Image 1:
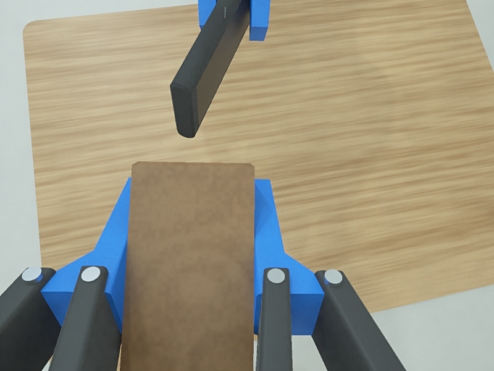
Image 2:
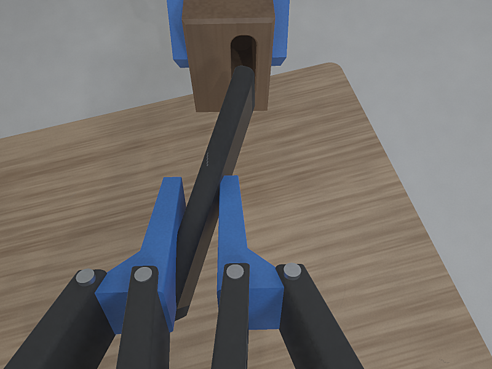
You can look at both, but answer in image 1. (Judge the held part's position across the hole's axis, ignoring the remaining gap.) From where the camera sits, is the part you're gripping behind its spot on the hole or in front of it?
In front
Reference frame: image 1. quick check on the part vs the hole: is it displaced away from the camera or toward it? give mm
toward the camera, 8.1 mm
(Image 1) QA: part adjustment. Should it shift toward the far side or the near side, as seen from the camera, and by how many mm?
Far side, 8.1 mm
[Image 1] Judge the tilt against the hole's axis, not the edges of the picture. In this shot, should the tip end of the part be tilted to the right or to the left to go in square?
It should be tilted to the right.
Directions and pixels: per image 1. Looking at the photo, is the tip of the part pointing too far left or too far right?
It's pointing too far left.
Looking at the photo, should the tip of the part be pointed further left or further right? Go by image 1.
It should be pointed further right.
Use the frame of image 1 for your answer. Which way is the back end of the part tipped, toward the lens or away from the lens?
Away from the lens
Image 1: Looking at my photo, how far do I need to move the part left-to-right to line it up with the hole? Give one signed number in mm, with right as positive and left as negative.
+1.7 mm
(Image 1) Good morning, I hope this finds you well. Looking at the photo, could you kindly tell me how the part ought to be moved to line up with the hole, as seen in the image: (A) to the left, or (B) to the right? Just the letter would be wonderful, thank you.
B
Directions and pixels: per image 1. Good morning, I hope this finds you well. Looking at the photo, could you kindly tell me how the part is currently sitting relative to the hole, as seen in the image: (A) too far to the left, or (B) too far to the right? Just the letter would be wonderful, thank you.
A
